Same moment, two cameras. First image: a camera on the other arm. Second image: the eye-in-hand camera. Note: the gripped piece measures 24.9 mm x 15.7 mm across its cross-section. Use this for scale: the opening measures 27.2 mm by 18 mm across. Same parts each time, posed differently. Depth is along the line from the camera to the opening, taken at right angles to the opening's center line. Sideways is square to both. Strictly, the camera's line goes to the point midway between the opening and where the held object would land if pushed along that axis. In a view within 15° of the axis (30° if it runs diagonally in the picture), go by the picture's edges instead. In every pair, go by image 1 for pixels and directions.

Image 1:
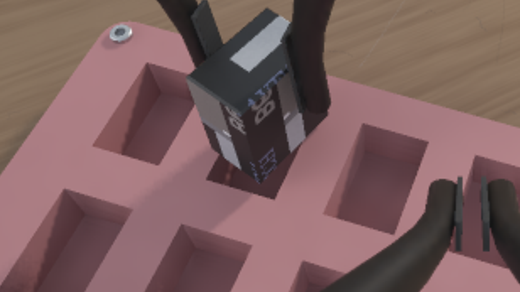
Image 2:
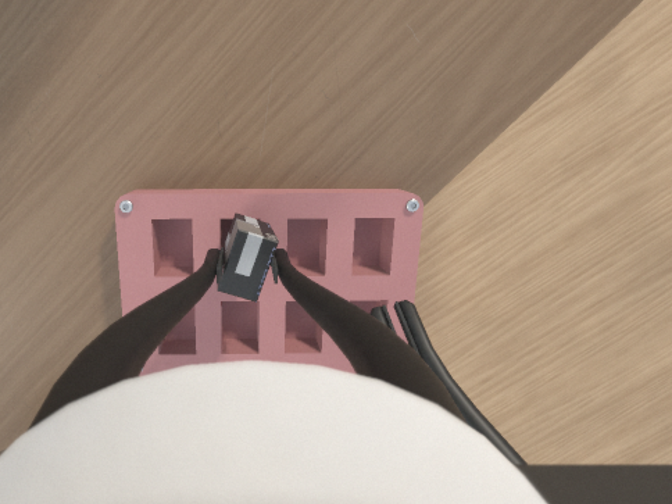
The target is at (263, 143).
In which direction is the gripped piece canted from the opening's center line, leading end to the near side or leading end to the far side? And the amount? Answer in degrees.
Far side, 1°
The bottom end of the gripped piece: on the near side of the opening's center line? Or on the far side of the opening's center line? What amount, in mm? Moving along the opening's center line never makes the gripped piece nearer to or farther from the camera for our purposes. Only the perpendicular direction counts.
Far side, 1.2 mm
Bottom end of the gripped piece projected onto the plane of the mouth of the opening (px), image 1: (272, 136)
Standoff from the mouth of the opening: 2.1 mm

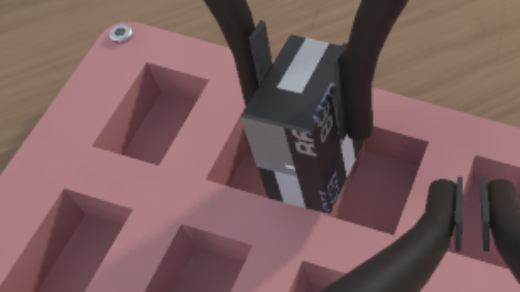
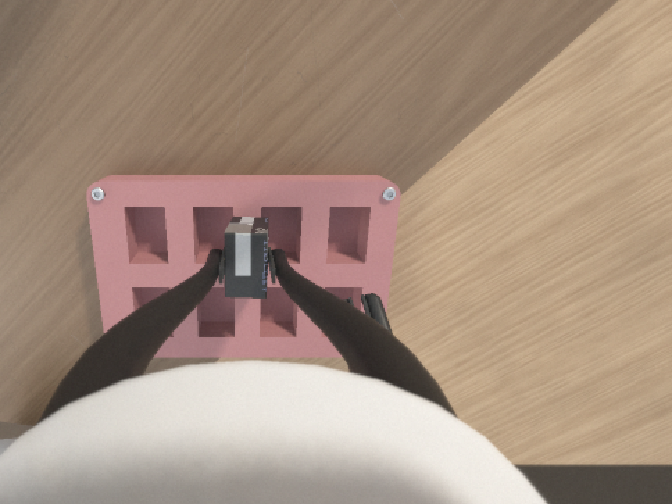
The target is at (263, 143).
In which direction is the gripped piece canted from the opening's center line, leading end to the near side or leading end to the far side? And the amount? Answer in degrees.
Near side, 7°
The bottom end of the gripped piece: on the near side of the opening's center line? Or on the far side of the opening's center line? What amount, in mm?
Near side, 12.1 mm
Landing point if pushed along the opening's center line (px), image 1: (320, 171)
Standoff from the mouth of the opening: 2.8 mm

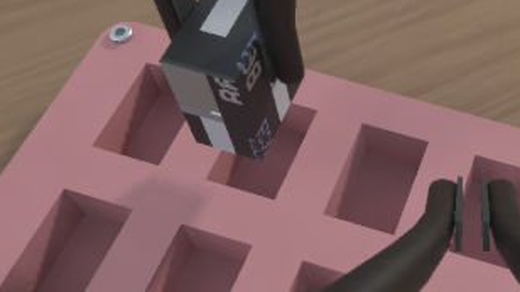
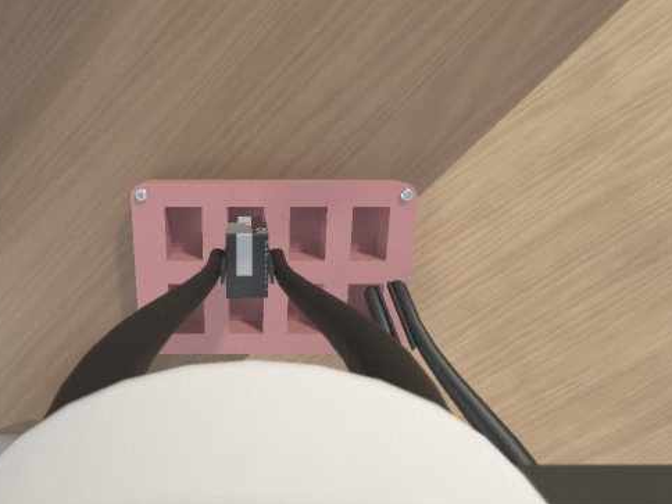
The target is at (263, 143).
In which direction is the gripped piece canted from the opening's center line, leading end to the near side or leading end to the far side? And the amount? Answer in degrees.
0°
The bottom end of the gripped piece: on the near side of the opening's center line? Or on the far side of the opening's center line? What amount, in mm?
Near side, 0.4 mm
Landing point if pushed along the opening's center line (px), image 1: (264, 145)
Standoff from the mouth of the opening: 16.5 mm

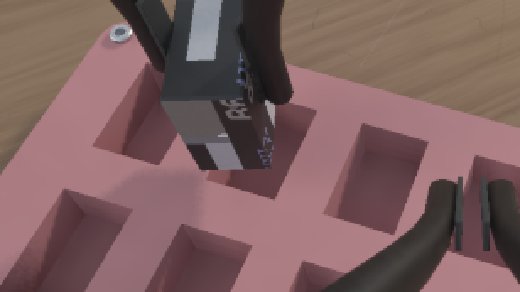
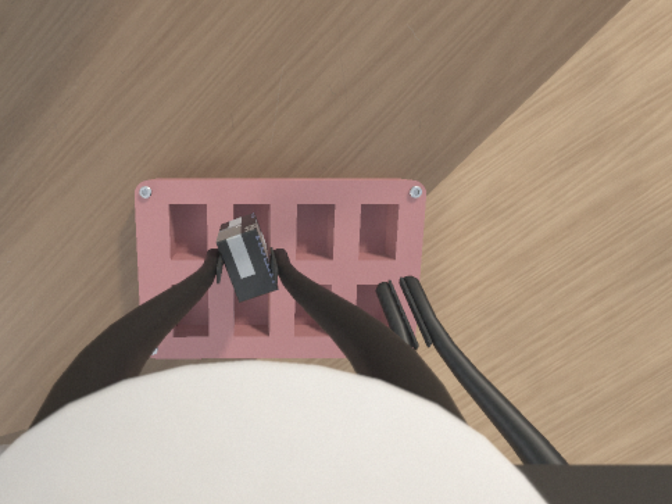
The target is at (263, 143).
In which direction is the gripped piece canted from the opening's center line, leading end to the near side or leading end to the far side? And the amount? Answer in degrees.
Far side, 2°
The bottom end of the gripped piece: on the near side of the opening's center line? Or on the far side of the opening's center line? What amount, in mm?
Near side, 0.6 mm
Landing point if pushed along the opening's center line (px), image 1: (250, 150)
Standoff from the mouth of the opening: 12.4 mm
